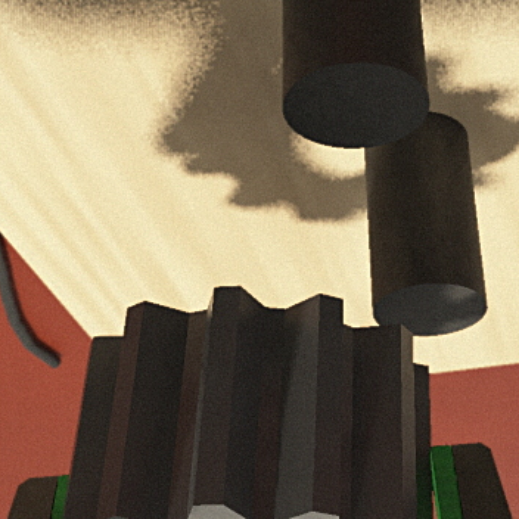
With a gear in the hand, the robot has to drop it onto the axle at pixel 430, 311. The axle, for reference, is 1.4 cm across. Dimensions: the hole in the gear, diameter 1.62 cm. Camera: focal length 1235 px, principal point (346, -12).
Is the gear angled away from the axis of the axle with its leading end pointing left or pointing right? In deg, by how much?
right, 3°
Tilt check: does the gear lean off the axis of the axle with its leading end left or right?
right
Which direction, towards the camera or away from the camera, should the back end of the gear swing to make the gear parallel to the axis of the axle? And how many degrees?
0°
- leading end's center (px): (259, 366)
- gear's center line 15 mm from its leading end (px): (251, 497)
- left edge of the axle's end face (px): (372, 313)
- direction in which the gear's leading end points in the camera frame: [0.02, -0.75, 0.66]
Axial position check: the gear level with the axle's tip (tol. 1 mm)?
no
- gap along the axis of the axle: 6.3 mm
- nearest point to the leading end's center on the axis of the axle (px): (434, 360)
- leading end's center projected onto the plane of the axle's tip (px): (260, 316)
